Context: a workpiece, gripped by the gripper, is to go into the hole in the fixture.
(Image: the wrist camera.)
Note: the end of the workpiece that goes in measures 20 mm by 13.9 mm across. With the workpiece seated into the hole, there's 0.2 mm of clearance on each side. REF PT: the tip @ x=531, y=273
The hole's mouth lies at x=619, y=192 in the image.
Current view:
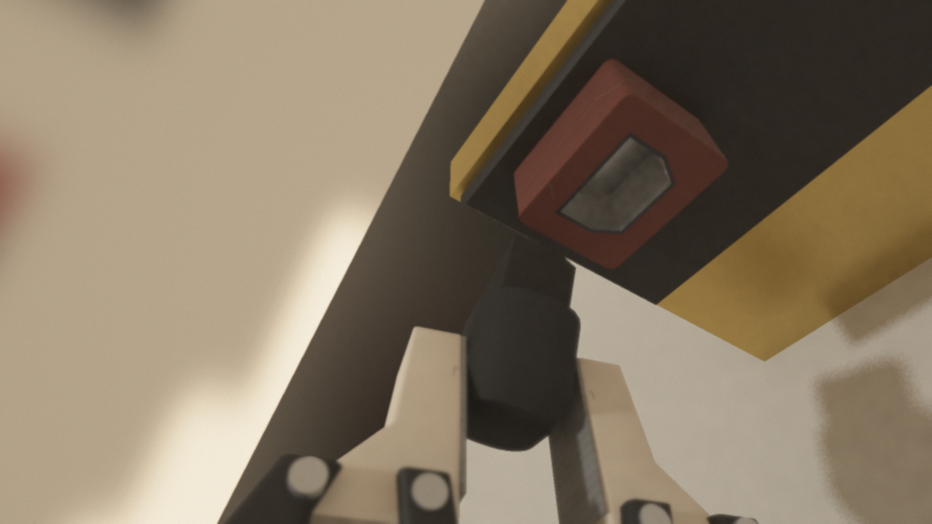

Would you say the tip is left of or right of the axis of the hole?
left
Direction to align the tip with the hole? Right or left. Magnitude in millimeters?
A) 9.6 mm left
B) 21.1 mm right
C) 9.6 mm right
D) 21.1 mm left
B
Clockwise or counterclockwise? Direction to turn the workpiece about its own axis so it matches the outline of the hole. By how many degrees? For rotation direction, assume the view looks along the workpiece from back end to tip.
17° clockwise
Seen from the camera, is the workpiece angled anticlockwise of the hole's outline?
Yes
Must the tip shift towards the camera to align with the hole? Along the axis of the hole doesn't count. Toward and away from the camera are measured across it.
yes
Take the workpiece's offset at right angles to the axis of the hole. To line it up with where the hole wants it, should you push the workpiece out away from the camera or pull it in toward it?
Pull in
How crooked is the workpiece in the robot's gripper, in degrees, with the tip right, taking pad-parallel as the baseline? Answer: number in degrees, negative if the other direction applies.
10
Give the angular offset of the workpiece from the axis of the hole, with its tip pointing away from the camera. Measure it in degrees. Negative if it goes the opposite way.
-6
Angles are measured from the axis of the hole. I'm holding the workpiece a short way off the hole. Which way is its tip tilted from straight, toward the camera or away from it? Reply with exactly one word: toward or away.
toward
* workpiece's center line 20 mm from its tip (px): x=512, y=358
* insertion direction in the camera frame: [-0.01, -0.66, 0.75]
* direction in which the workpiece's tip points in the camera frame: [0.24, -0.77, 0.59]
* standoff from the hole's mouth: 9.1 mm
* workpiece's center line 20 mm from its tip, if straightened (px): x=541, y=349
